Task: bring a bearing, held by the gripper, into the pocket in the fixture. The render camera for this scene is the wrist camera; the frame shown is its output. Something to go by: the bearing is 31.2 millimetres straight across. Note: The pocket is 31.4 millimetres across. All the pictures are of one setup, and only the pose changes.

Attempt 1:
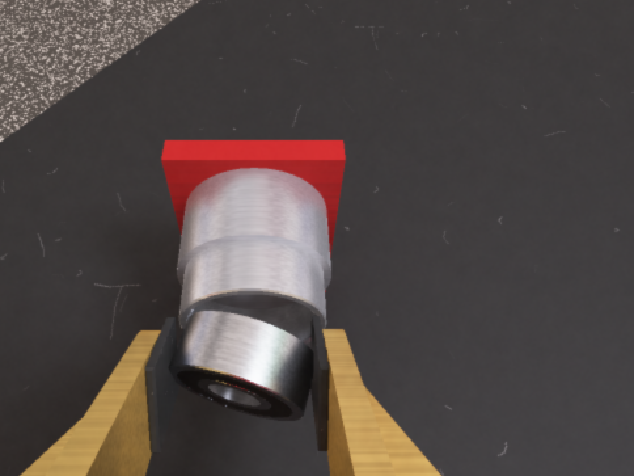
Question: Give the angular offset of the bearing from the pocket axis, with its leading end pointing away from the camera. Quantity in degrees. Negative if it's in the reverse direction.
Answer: -5
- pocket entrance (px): (253, 325)
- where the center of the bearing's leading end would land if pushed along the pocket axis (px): (252, 319)

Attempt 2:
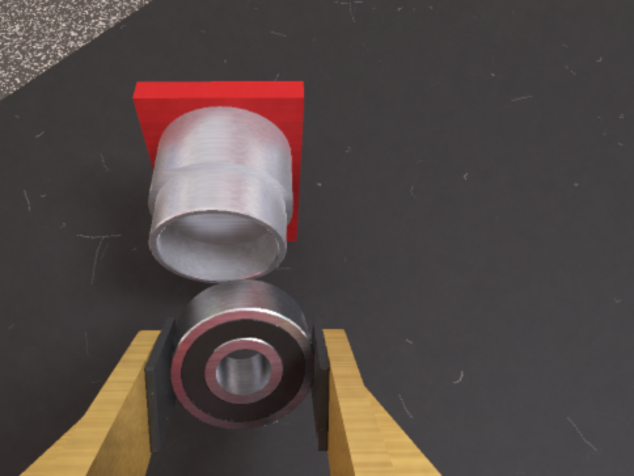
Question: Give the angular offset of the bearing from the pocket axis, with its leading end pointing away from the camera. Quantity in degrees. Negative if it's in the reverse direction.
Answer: +32
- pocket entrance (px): (218, 250)
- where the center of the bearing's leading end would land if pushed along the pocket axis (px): (244, 252)

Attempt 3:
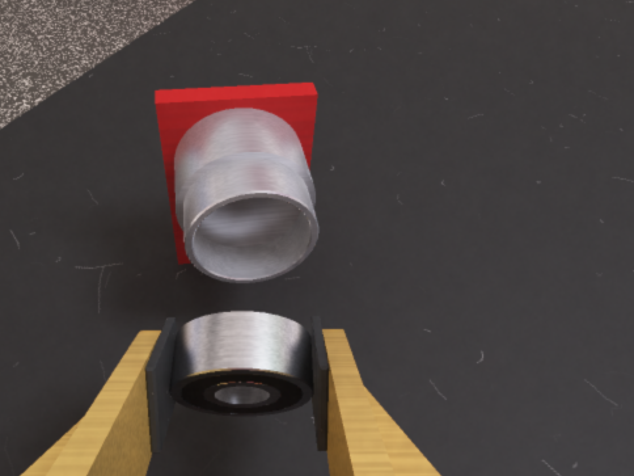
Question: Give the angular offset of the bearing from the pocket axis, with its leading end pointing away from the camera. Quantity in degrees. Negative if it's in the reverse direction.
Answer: -8
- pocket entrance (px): (253, 241)
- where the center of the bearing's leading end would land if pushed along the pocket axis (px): (232, 253)

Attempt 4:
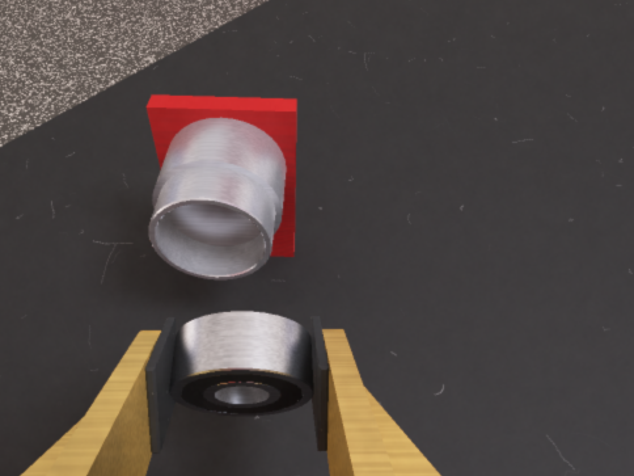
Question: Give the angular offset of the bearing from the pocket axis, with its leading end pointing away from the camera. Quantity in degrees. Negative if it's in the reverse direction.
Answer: -6
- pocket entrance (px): (210, 243)
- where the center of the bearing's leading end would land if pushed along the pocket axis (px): (258, 231)

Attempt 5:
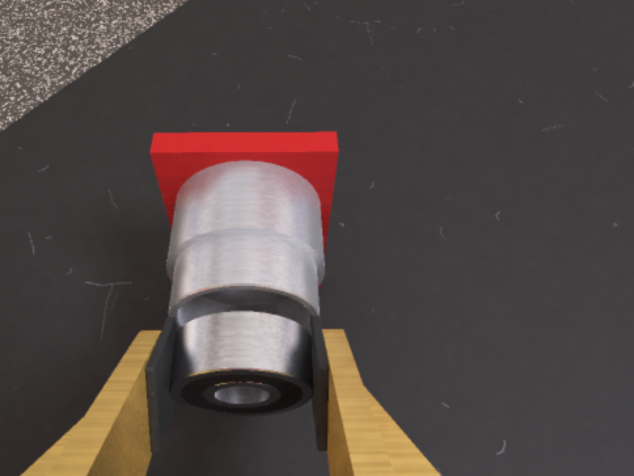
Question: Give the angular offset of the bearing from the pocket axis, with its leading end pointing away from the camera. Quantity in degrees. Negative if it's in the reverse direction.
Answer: 0
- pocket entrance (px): (244, 322)
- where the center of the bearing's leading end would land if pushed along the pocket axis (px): (244, 322)

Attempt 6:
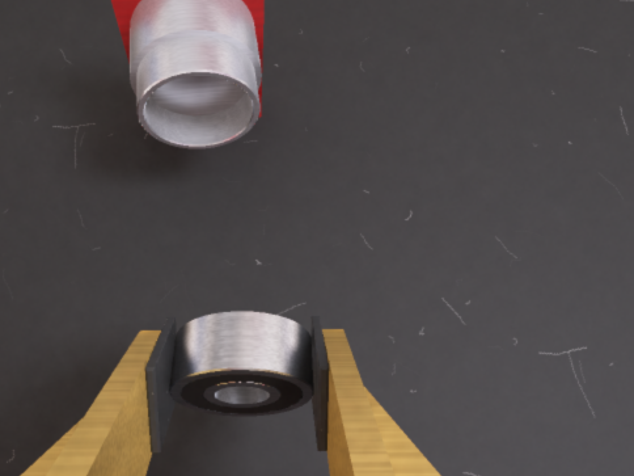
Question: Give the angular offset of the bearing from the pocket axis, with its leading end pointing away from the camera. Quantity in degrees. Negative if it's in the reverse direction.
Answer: +9
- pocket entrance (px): (199, 114)
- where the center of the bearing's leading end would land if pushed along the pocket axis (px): (220, 112)

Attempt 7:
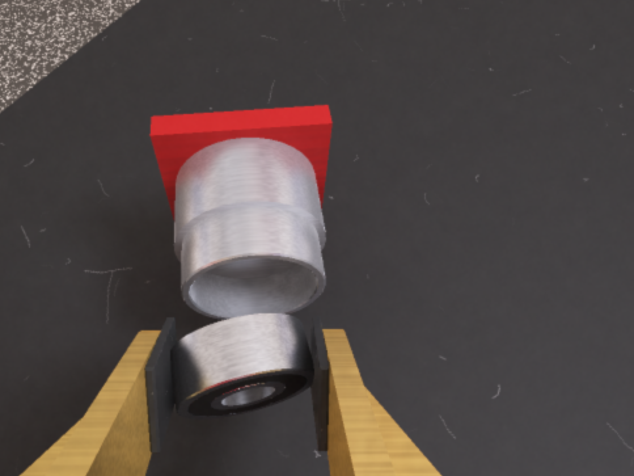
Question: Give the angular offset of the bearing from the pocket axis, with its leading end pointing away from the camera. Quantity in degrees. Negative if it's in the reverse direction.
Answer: -3
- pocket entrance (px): (254, 291)
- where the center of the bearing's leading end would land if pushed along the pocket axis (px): (235, 291)
